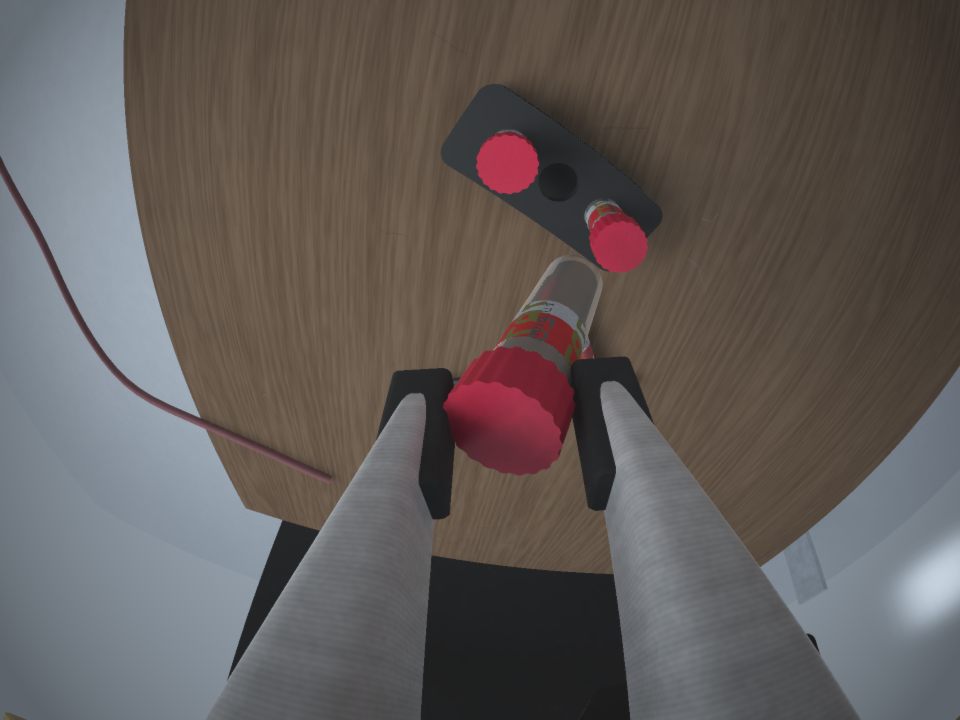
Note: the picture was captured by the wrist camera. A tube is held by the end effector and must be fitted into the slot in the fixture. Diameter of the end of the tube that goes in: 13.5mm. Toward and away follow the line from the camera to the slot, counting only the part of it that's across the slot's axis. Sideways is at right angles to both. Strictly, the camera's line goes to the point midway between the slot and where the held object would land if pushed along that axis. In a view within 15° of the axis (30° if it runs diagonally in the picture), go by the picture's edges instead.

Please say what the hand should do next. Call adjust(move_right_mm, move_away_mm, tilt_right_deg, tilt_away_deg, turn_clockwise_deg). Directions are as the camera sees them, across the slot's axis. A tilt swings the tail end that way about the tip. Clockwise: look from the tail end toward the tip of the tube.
adjust(3.8, -8.6, 15, 9, 0)
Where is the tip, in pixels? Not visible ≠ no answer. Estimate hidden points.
[574, 280]
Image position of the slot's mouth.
[558, 182]
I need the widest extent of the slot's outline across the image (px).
41
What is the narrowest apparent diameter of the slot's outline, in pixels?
38
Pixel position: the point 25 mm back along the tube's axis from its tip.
[548, 334]
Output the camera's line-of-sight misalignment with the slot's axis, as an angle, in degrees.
15
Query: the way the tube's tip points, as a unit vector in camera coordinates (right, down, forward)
[0.37, -0.55, 0.75]
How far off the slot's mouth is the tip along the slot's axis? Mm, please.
Hard to tell when looking along the axis: probably 45 to 60 mm. A look from the side would settle it.
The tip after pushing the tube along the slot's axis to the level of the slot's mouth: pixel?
[555, 208]
